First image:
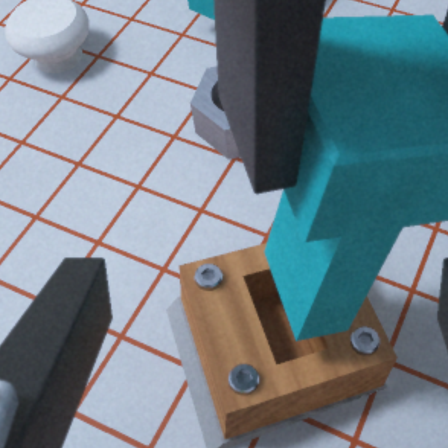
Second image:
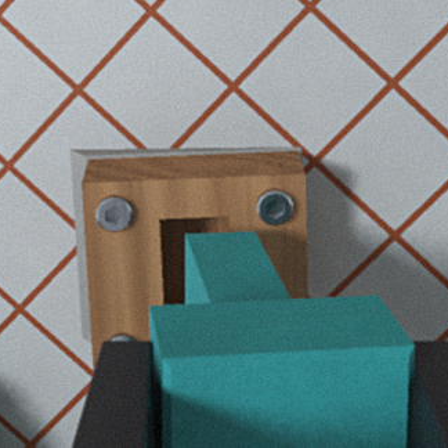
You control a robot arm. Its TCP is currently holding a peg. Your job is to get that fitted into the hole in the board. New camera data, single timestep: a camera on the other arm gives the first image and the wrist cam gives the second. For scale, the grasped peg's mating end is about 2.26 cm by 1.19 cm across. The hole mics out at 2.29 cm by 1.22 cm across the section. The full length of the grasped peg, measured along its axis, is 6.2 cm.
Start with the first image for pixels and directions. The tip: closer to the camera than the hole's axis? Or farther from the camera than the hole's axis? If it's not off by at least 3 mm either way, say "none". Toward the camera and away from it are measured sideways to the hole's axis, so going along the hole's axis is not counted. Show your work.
The first image: tip at [304, 291], hole at [284, 311]
The second image: tip at [219, 294], hole at [196, 279]
Let g be the gap along the axis, d the offset away from the first image's camera, and s the offset to the right in the first image
s ≈ 3.4 mm
In the first image it looks 4.8 mm out along the axis: 0.48 g + 0.88 d - 0.02 s = 4.8
In the second image it looks 2.5 mm out along the axis: 0.36 g - 0.82 d + 0.45 s = 2.5
Solving: g = 6.8 mm, d = 1.8 mm
=> none
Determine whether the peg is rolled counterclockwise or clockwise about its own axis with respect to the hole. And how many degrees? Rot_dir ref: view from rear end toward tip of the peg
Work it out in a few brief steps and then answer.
Across its tip, its midline runs from [281, 295] to [325, 287]
Matched to the hole, that would run from [282, 296] to [325, 287]
So it's rolled about 2° clockwise
=> clockwise, 2 deg
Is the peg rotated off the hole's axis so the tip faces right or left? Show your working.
Tip at [304, 291]
50 mm back along its center line: [370, 130]
If it were straight, that would be at [337, 137]
The difference has a component of 31.4 px right
At about 6.09 px/mm, that's 31.4 / 6.09 = 5.2 mm
Its rear end leans asin(5.2 / 50) = 6° that way, so its tip points left
=> left
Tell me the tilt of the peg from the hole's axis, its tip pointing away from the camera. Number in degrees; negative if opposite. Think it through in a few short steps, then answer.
Tip at [304, 291]
50 mm back along its center line: [370, 130]
If it were straight, that would be at [337, 137]
The difference has a component of 14.4 px farther from the camera
At about 4.37 px/mm, that's 14.4 / 4.37 = 3.3 mm
Its rear end leans asin(3.3 / 50) = 4° that way, so its tip points closer to the camera
=> -4
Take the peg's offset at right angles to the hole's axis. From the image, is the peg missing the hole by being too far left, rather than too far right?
No
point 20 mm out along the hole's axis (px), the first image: [293, 263]
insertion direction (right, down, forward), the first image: [-0.09, 0.63, 0.77]
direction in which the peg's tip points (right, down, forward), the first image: [-0.21, 0.66, 0.73]
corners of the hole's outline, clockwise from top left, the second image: [159, 219], [228, 216], [233, 338], [165, 341]
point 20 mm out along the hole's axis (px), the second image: [197, 324]
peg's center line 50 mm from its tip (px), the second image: [272, 429]
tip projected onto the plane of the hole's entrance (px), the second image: [218, 279]
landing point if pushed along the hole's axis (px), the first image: [300, 307]
